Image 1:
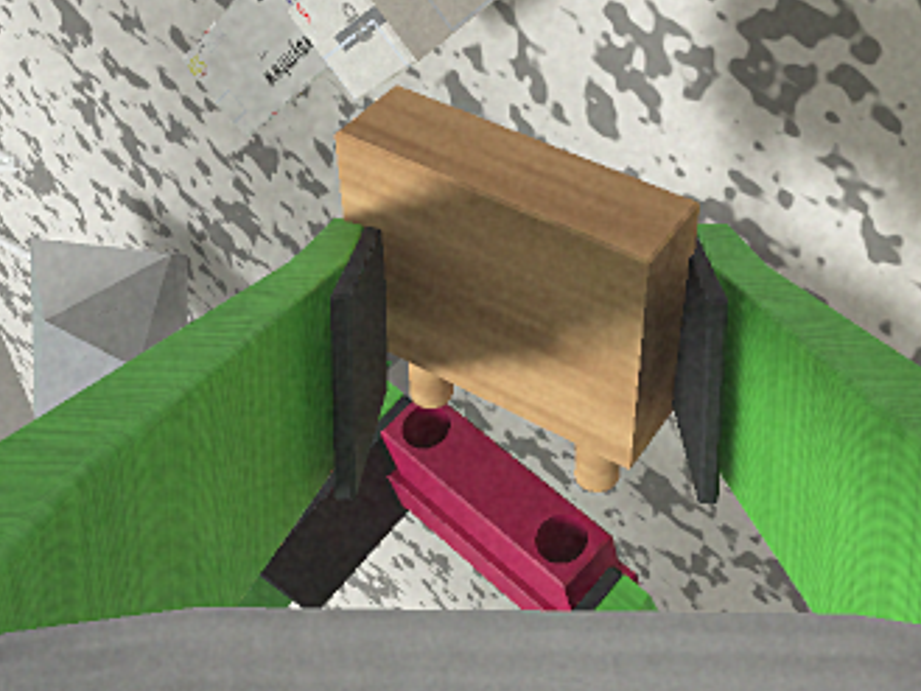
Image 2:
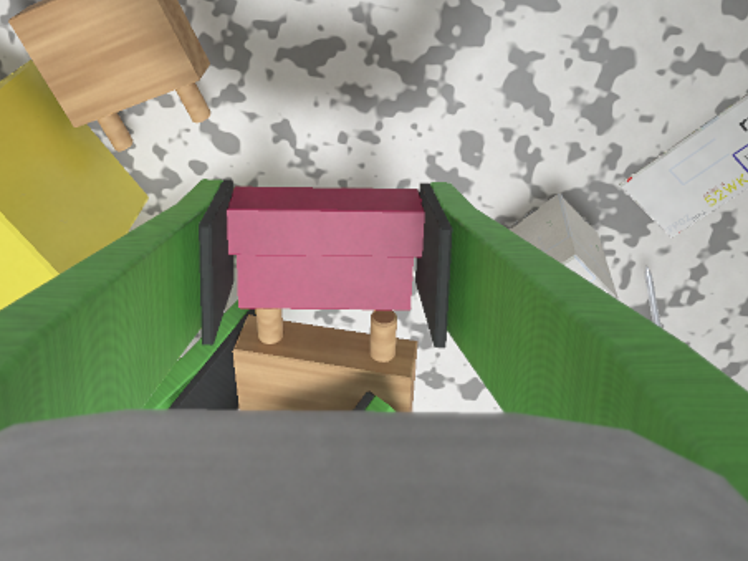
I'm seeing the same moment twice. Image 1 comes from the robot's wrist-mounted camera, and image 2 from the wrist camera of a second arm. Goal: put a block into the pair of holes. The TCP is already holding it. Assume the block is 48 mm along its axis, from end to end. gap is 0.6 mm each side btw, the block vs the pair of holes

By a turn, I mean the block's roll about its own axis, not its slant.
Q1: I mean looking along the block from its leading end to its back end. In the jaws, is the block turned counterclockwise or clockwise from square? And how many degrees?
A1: 32° counterclockwise
